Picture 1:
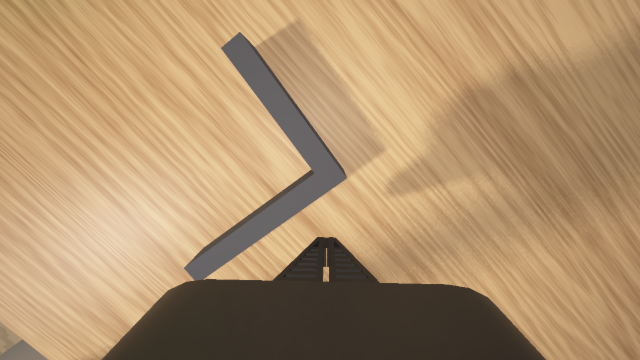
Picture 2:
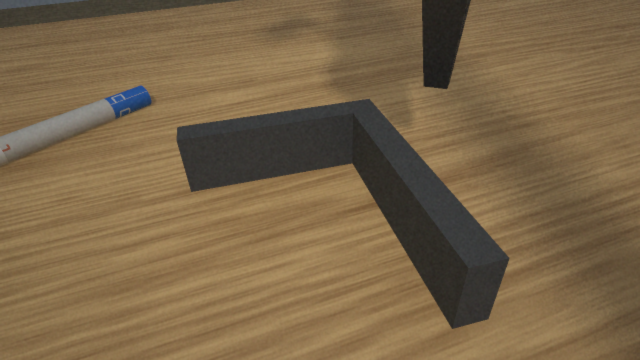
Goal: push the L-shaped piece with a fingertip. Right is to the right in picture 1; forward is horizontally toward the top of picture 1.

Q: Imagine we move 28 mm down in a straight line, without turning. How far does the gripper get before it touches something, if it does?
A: All the way
